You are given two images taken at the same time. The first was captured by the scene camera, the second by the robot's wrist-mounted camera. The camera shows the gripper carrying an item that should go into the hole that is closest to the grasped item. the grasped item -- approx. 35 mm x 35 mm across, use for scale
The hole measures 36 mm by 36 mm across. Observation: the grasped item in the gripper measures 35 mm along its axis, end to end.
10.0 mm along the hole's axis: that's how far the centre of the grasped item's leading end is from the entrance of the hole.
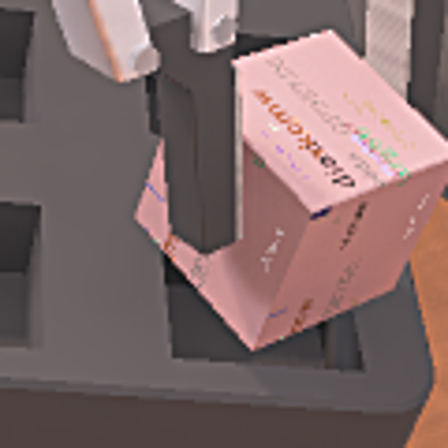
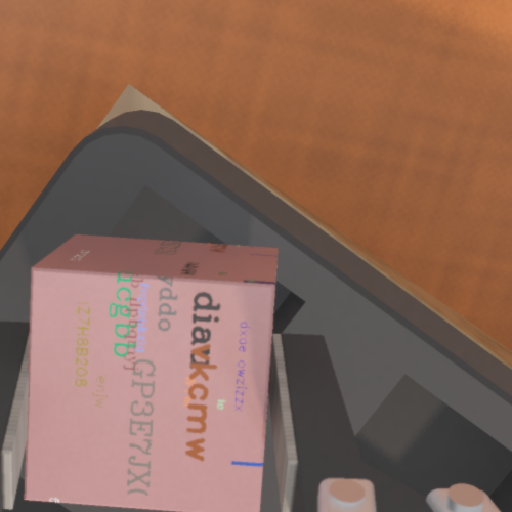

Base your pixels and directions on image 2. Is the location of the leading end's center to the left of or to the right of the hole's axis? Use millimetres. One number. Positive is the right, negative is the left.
1.2
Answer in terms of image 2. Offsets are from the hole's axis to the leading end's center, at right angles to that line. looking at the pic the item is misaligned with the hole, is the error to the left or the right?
to the right
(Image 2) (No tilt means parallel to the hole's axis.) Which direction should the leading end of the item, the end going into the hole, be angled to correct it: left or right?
left
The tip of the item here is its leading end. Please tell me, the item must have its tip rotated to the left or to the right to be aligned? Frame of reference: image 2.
To the left.
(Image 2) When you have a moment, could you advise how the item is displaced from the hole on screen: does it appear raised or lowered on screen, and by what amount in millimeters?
Lowered, 0.7 mm
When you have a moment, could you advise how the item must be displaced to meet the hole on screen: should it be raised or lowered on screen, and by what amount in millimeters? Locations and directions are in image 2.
Raised, 0.7 mm
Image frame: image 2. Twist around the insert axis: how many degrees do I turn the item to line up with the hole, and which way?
33°, clockwise
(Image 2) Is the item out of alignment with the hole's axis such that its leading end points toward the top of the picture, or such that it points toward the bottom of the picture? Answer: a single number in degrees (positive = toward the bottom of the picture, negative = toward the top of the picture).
2
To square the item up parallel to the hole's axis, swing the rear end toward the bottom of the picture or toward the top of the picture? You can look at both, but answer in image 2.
down
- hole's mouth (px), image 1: (258, 291)
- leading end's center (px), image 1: (264, 254)
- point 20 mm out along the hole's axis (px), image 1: (284, 217)
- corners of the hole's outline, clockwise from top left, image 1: (158, 215), (337, 230), (365, 372), (172, 358)
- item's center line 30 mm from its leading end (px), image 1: (313, 136)
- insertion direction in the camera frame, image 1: [-0.19, 0.71, 0.68]
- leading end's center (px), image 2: (171, 339)
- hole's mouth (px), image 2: (168, 321)
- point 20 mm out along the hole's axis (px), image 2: (161, 351)
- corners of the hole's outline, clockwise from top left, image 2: (145, 185), (305, 301), (189, 452), (31, 341)
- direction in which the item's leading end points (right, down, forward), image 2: [0.05, -0.17, 0.98]
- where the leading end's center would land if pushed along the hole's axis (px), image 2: (174, 325)
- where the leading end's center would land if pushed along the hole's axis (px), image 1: (251, 291)
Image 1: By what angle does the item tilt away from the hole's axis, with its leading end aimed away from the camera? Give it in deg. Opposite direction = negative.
-1
